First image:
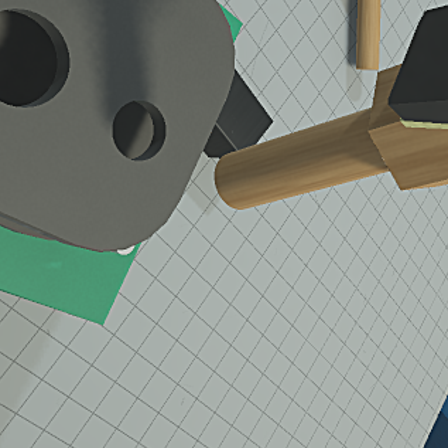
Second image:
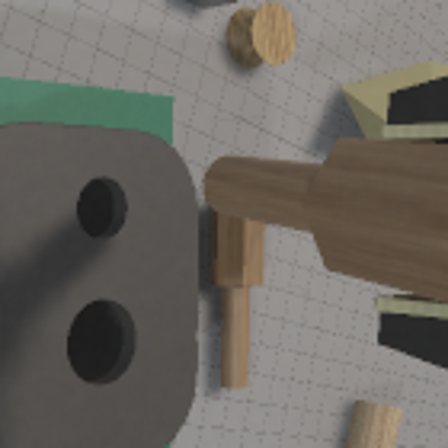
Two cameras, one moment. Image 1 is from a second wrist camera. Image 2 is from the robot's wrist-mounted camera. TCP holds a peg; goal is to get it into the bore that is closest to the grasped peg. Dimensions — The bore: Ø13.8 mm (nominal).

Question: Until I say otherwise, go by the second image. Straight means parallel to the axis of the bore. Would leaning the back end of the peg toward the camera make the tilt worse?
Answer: Yes

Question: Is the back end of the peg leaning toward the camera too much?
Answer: Yes

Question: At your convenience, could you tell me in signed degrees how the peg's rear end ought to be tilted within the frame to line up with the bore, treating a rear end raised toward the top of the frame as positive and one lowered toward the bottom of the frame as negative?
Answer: +5°

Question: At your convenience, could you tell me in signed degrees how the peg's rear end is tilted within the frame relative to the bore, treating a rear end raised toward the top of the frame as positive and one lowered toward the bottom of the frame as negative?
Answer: -5°

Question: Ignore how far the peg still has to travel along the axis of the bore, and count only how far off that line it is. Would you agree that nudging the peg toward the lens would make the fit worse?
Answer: No

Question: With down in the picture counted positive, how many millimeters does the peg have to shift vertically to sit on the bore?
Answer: 5 mm

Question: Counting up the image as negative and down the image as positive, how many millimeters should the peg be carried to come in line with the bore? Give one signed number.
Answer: +5 mm

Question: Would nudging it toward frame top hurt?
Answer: Yes
